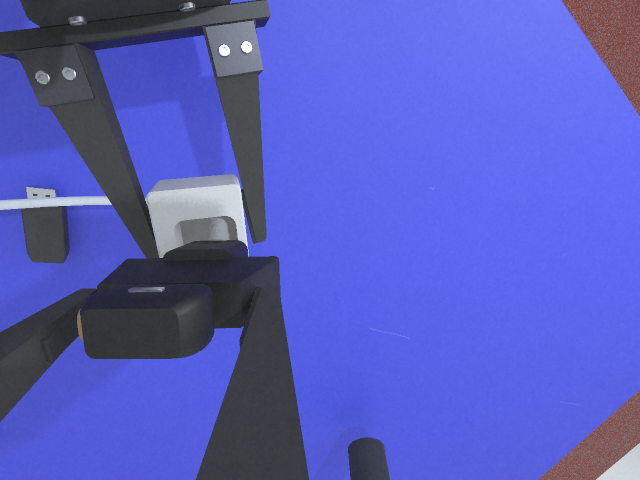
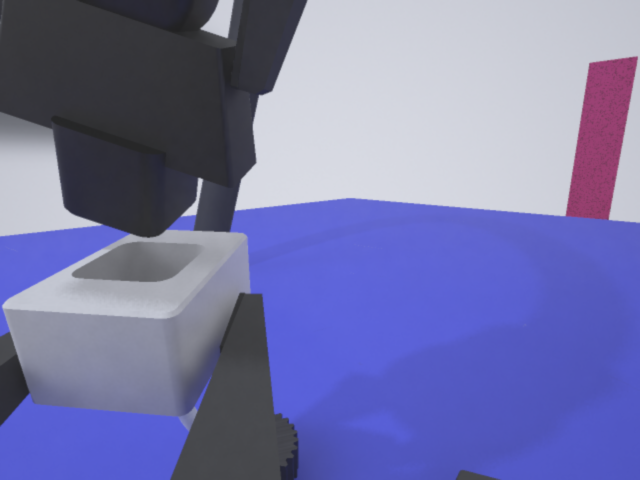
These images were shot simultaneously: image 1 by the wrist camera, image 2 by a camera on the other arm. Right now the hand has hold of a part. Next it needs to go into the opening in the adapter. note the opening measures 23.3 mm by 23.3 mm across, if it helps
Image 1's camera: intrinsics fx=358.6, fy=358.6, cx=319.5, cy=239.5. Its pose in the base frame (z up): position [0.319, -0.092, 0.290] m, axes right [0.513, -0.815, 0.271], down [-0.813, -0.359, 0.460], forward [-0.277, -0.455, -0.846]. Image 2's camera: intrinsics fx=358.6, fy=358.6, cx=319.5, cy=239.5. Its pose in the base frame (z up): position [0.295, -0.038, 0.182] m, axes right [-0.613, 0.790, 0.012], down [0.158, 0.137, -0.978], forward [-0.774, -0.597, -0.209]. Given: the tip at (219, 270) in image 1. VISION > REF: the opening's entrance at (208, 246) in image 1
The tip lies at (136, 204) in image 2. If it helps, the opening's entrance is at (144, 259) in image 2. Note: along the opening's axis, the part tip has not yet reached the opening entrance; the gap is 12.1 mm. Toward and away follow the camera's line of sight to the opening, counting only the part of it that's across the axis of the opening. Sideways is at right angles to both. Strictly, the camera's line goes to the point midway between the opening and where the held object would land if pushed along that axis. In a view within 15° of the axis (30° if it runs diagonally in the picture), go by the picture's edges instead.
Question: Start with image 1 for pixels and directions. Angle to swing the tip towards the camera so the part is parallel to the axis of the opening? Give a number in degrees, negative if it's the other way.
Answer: 11
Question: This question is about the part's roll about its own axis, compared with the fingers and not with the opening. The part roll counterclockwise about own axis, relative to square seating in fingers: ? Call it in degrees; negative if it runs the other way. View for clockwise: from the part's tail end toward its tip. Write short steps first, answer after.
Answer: Across its tip, its midline runs from (217, 241) to (221, 297)
Square in the fingers, that would run from (218, 241) to (220, 297)
So it's rolled about 1° counterclockwise
So: 1
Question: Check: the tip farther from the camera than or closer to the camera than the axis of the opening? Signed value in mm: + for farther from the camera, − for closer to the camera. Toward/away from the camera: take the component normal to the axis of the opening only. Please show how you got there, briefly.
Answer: Image 1: tip at (219, 270), opening at (208, 246)
Image 2: tip at (136, 204), opening at (144, 259)
Let g be the gap along the axis, d the offset away from image 1's camera, and s the offset to the right in image 1
s ≈ 4.3 mm
In image 1 it looks 8.8 mm out along the axis: 0.36 g + 0.93 d - 0.04 s = 8.8
In image 2 it looks 13.6 mm out along the axis: 0.94 g + 0.26 d + 0.24 s = 13.6
Solving: g = 12.0 mm, d = 5.0 mm
So: 5.0
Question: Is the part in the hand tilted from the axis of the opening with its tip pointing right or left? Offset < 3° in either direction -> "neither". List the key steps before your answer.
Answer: Tip at (219, 270)
50 mm back along its center line: (152, 318)
If it were straight, that would be at (220, 354)
The difference has a component of 68.8 px left
At about 4.37 px/mm, that's 68.8 / 4.37 = 15.7 mm
Its tail end leans asin(15.7 / 50) = 18° that way, so its tip points right
So: right
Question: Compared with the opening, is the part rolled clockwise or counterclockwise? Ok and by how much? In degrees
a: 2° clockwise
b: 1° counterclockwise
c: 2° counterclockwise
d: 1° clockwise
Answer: a
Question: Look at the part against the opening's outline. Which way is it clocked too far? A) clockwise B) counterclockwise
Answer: A
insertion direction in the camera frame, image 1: [-0.26, -0.35, 0.90]
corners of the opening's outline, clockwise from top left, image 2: (61, 277), (127, 241), (210, 244), (167, 283)
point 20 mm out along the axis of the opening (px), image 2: (130, 175)
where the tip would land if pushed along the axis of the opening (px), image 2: (143, 250)
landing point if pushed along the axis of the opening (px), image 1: (219, 257)
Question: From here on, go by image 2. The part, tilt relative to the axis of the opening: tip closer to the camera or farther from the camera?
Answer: farther
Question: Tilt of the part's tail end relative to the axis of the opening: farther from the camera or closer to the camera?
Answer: closer
